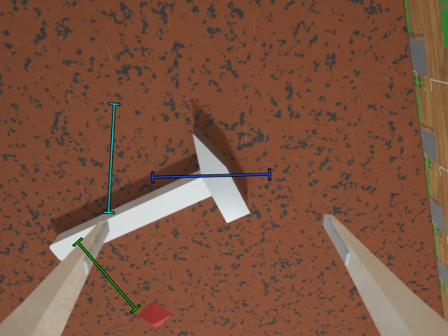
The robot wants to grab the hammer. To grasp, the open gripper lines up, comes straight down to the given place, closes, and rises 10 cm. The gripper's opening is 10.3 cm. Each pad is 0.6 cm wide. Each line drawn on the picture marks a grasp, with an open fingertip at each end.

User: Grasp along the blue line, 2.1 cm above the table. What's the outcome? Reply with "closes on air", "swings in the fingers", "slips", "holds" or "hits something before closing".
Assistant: holds
